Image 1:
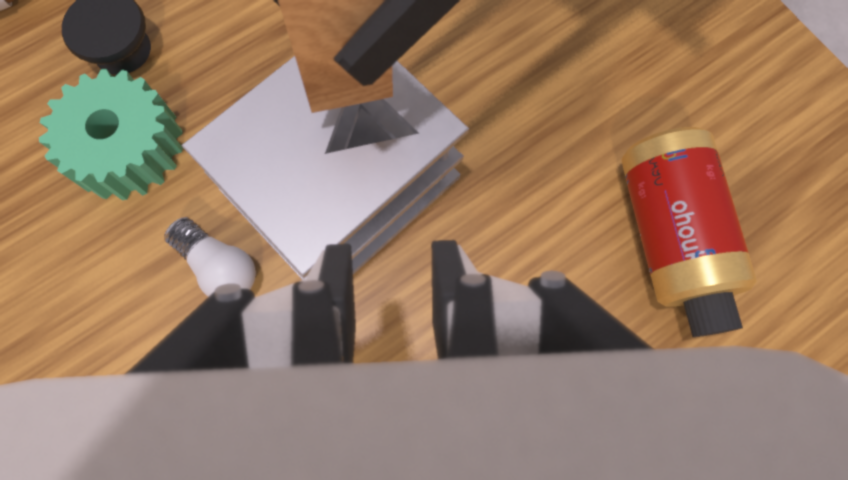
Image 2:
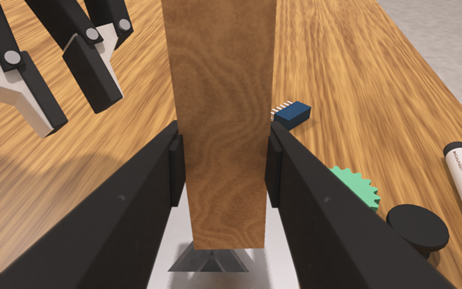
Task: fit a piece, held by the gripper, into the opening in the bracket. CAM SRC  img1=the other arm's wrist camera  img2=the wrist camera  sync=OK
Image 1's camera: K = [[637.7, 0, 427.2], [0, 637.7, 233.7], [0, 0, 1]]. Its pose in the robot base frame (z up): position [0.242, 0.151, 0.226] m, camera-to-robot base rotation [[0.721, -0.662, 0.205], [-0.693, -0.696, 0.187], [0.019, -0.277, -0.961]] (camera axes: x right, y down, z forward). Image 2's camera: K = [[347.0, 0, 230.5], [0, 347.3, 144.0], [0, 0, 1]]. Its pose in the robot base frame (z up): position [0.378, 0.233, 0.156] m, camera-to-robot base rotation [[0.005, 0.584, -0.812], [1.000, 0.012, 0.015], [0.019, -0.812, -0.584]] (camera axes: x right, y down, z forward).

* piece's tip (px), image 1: [347, 83]
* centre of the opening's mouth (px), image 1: [366, 118]
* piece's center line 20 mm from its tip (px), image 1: [342, 48]
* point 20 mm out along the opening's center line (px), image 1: [361, 87]
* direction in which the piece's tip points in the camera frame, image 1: [-0.05, 0.25, 0.97]
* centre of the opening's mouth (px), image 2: [209, 252]
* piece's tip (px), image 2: [229, 233]
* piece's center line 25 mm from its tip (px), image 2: [227, 182]
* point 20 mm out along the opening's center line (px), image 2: [208, 216]
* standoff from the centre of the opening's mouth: 12 mm
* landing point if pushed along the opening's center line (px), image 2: [228, 253]
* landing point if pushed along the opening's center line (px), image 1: [351, 102]
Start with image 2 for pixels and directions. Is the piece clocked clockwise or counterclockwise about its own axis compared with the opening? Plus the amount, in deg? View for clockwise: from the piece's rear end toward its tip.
0°
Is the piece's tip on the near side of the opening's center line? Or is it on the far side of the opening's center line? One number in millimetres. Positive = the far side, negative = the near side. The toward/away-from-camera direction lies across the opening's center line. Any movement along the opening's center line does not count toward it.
-1
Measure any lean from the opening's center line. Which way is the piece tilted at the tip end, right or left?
Right
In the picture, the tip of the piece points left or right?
right
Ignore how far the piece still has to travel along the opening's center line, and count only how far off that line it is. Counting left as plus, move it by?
7 mm
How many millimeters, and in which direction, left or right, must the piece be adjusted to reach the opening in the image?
7 mm, left
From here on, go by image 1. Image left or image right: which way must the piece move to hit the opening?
Image right
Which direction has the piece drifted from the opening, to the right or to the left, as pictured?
It has drifted to the left.
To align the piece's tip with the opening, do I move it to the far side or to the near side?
near side
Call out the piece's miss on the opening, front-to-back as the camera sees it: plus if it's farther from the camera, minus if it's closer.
+7 mm
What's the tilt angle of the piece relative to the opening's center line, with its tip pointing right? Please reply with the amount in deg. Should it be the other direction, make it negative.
-1
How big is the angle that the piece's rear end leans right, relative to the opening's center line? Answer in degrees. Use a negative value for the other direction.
1
